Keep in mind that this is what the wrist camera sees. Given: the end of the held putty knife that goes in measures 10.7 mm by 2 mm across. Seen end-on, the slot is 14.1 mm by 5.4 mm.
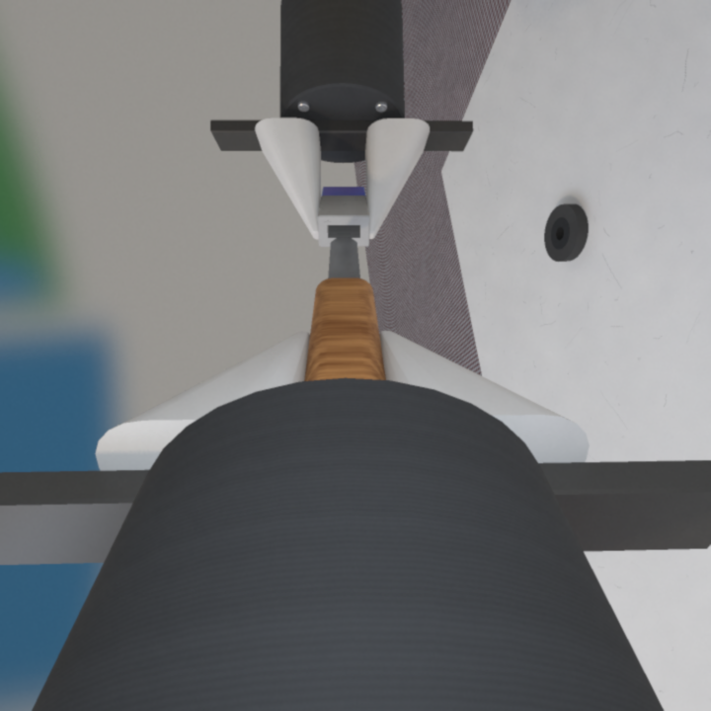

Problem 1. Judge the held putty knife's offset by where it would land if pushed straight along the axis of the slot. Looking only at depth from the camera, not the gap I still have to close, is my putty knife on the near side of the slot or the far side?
It's on the far side.
